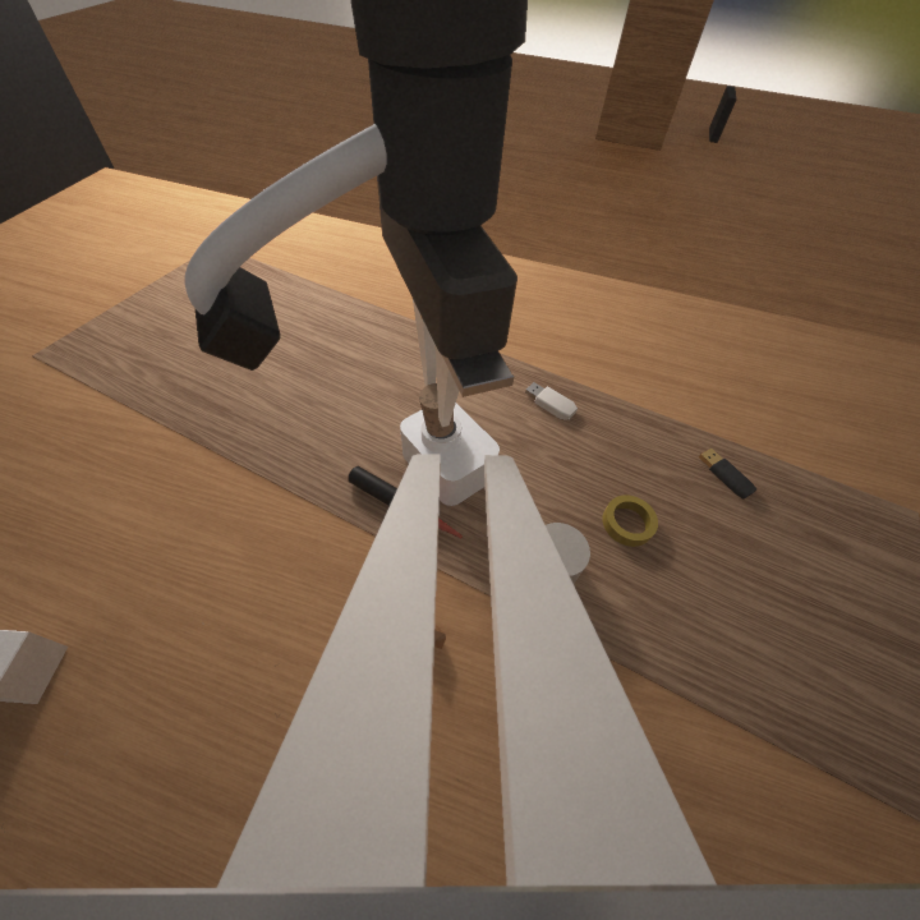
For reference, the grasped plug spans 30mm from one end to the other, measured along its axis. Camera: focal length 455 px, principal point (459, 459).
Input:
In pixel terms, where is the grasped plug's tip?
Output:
(440, 425)

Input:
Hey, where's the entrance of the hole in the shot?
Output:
(441, 426)

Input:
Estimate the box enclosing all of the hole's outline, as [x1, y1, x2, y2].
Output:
[426, 415, 456, 438]

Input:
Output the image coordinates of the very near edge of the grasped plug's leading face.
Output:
(439, 437)

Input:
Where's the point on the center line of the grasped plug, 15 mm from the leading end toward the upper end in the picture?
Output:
(438, 411)

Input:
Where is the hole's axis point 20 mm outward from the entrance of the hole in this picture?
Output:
(441, 406)

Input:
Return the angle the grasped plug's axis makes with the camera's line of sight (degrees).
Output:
39

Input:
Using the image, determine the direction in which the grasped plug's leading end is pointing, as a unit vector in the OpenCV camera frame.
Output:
[0.05, 0.56, 0.83]

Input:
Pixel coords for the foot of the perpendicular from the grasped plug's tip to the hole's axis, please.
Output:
(441, 424)

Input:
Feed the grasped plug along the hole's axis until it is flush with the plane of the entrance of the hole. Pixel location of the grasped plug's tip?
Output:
(440, 428)

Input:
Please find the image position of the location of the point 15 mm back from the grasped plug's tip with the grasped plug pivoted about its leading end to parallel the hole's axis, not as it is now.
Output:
(440, 410)

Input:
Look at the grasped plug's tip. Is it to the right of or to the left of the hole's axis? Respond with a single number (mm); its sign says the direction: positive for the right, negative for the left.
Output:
-0.9

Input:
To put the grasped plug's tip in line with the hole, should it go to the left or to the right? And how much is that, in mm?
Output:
0.9 mm right

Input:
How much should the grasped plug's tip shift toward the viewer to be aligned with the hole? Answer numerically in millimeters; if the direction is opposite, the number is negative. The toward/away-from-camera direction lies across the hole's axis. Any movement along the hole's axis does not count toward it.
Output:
-1.0
